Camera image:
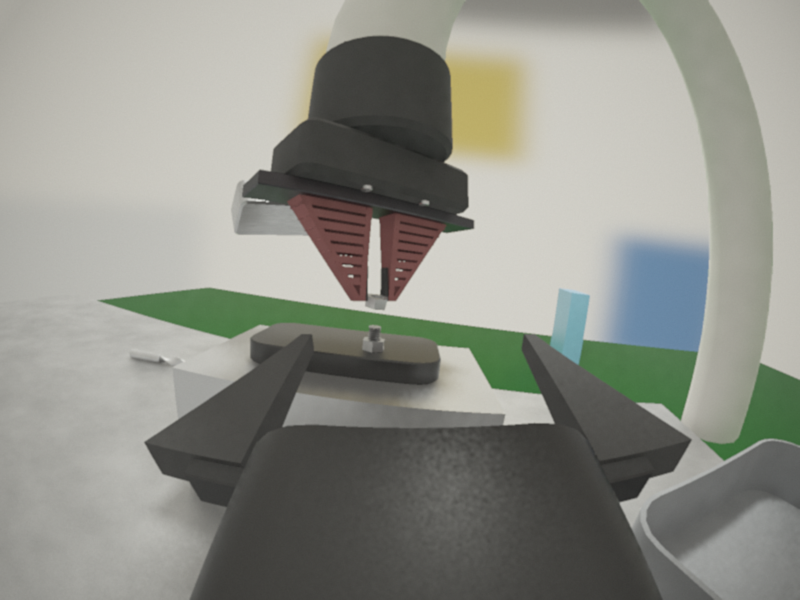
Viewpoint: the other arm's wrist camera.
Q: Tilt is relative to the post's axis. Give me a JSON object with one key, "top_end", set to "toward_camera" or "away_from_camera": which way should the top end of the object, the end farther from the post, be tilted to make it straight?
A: {"top_end": "away_from_camera"}
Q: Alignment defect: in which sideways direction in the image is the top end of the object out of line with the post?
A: Right
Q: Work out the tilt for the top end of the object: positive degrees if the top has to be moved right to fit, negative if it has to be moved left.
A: -6°
